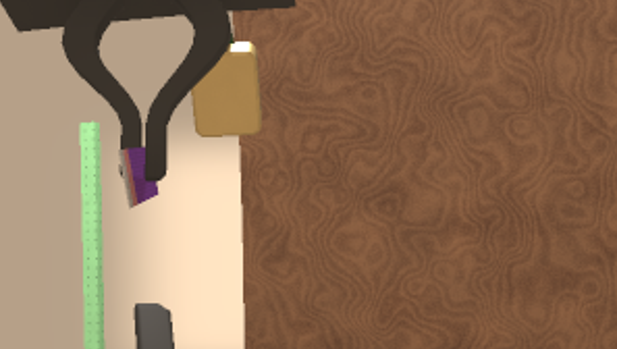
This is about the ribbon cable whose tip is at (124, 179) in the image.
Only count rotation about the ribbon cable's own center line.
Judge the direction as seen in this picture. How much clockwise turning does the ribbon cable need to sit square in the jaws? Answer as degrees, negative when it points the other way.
7.2
